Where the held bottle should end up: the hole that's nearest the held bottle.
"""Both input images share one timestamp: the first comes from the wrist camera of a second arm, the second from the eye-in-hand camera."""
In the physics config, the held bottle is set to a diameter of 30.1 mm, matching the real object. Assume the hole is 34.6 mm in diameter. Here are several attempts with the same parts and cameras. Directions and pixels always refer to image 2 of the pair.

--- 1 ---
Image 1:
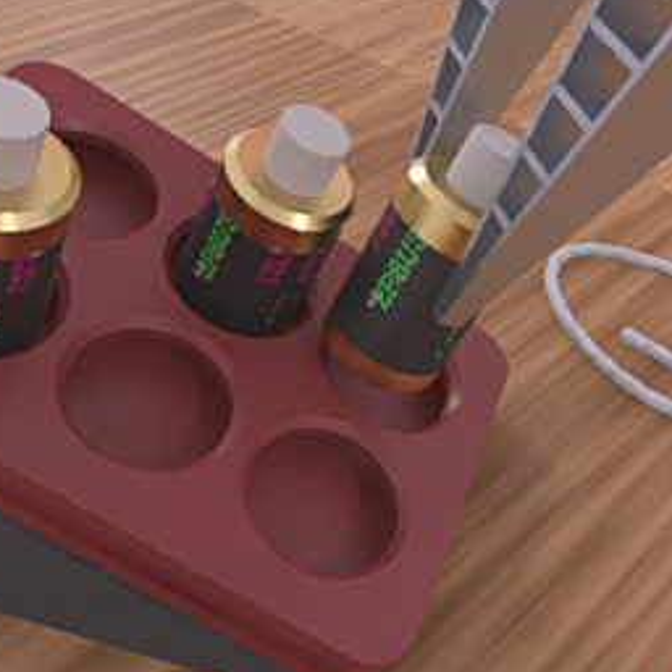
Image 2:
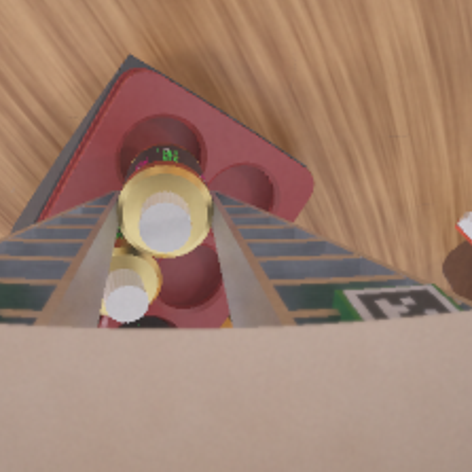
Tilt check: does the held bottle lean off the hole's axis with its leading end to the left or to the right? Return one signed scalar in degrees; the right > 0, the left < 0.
13

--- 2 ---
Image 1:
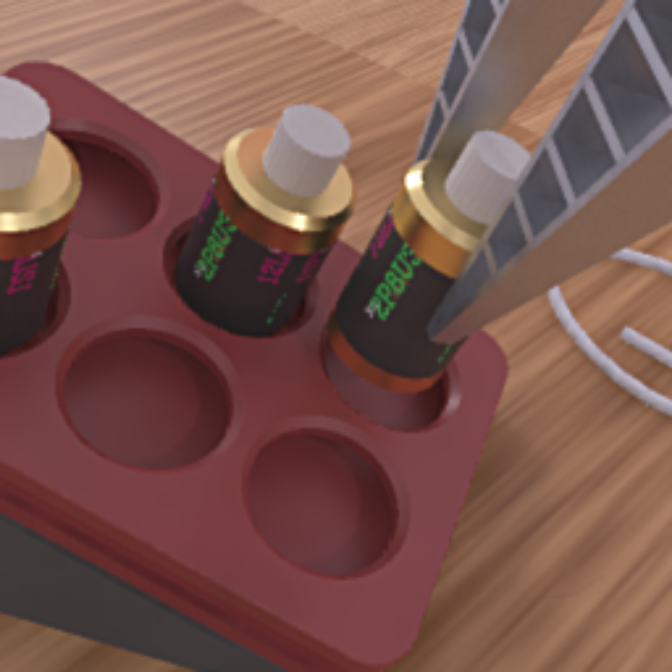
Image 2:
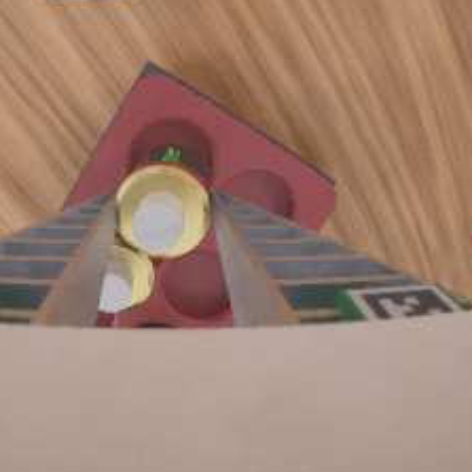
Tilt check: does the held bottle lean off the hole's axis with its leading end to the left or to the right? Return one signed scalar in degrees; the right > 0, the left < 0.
5

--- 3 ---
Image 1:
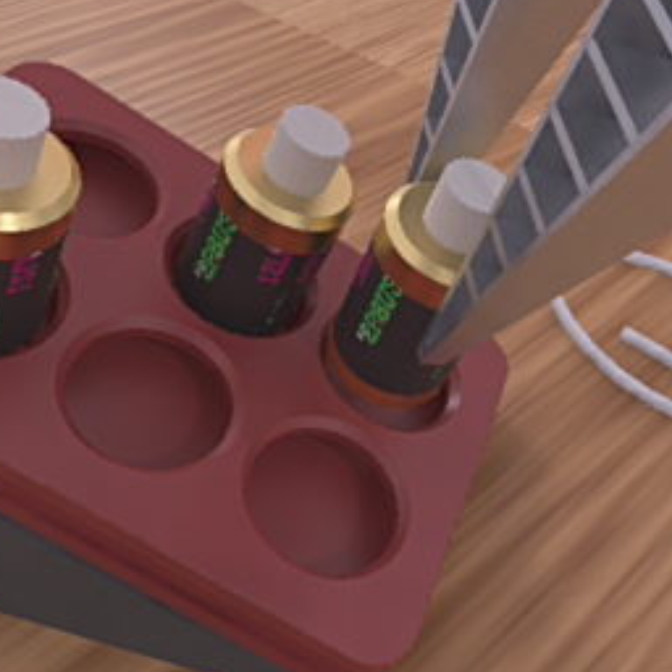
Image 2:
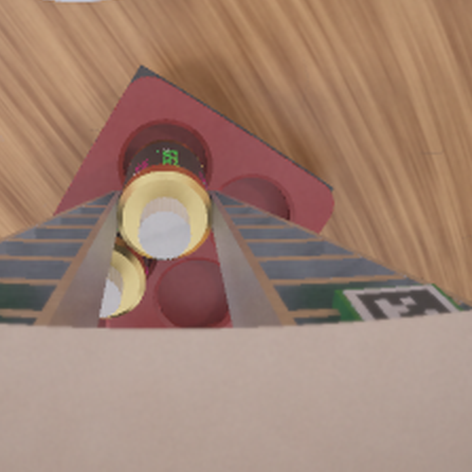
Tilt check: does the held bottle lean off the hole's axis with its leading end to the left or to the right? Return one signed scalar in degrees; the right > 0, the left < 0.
0
